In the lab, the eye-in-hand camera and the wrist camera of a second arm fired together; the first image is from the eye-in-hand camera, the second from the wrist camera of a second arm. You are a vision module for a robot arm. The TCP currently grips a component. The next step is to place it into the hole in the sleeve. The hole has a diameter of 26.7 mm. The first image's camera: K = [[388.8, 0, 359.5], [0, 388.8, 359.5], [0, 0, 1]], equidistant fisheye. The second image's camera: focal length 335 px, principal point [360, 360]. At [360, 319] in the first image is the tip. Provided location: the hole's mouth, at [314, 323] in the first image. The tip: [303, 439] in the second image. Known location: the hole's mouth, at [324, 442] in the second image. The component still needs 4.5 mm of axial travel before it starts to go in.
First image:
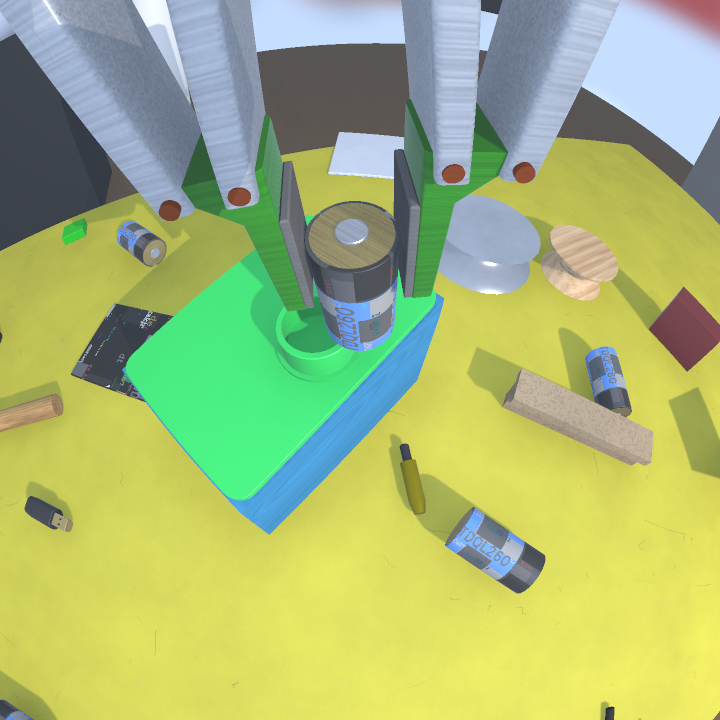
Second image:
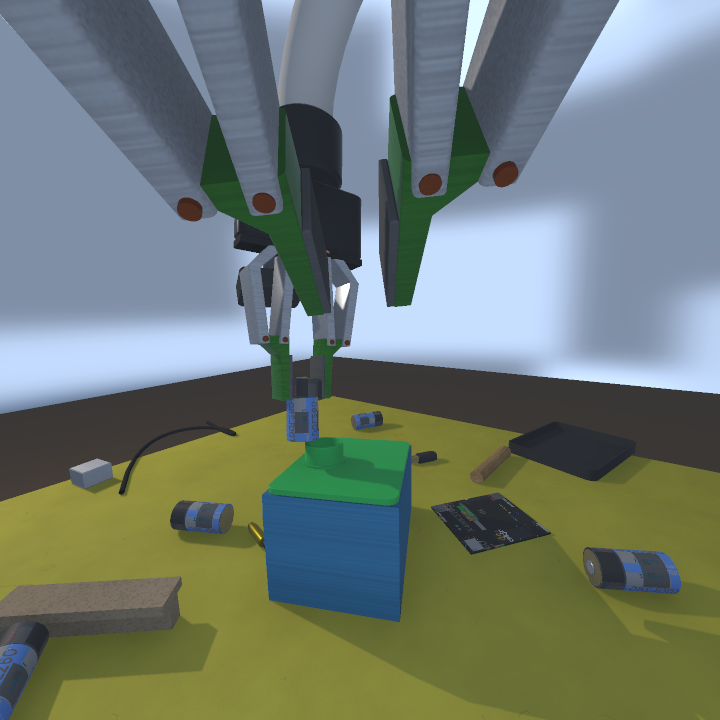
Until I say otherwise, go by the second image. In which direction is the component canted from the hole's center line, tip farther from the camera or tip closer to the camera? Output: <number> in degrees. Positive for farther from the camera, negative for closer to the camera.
-6

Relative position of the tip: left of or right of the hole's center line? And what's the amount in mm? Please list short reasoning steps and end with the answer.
Tip at [303, 439], hole at [324, 442]
Gap along the axis ≈ 4.5 mm
Pushed straight in, it lands at [303, 444]
Its miss has a component of 21.2 px left
Scale that way ≈ 1.21 px/mm
Offset = 21.2 / 1.21 = 17.5 mm
Answer: 17.5 mm left

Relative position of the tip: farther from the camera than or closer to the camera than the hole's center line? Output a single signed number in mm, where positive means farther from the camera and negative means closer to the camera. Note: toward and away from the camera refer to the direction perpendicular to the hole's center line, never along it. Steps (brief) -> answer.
The second image: tip at [303, 439], hole at [324, 442]
The first image: tip at [360, 319], hole at [314, 323]
Let g be the gap along the axis, d the offset away from the second image's camera, and s the offset to the right in the second image
s ≈ -17.5 mm
In the second image it looks 2.8 mm out along the axis: 0.96 g + 0.29 d + 0.01 s = 2.8
In the first image it looks -2.2 mm out along the axis: 0.56 g - 0.68 d + 0.46 s = -2.2
Solving: g = 4.6 mm, d = -4.8 mm
Answer: -4.8

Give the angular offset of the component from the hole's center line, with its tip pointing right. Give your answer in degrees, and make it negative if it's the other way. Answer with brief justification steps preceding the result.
Tip at [303, 439]
50 mm back along its center line: [301, 378]
If it were straight, that would be at [302, 378]
The difference has a component of 0.5 px left
At about 1.24 px/mm, that's 0.5 / 1.24 = 0.4 mm
Its back end leans asin(0.4 / 50) = 0° that way
Answer: 0

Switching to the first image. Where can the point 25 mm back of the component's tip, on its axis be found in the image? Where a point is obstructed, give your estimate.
[356, 283]

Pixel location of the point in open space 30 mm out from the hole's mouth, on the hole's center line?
[304, 273]

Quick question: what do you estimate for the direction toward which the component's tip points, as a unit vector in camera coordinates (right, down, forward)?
[0.05, 0.37, 0.93]

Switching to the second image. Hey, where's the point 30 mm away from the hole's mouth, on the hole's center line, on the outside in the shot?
[323, 406]

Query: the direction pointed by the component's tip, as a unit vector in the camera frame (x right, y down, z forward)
[0.03, 1.00, -0.06]

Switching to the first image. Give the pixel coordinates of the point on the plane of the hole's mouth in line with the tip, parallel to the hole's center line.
[360, 326]

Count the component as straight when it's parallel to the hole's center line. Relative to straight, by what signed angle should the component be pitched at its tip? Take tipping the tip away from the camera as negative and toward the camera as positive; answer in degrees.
+6°

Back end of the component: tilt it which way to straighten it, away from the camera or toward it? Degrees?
Away from the camera, 6°
